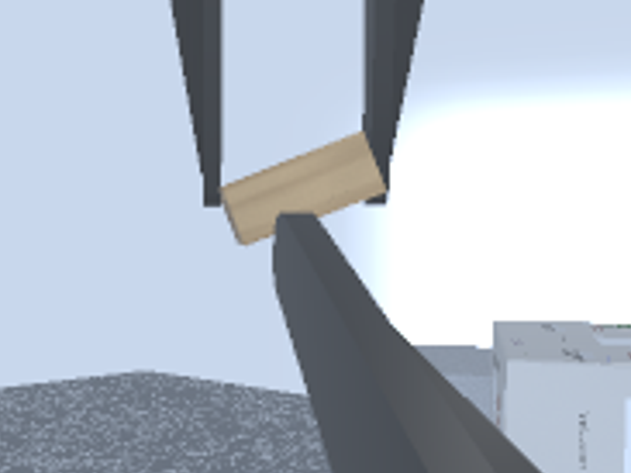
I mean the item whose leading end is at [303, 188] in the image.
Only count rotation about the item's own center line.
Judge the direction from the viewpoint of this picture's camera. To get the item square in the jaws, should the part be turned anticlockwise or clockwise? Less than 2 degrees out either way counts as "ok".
clockwise
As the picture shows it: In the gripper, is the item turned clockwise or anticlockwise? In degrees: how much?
anticlockwise, 22 degrees
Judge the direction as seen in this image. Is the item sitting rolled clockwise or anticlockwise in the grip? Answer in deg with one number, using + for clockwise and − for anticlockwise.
-22
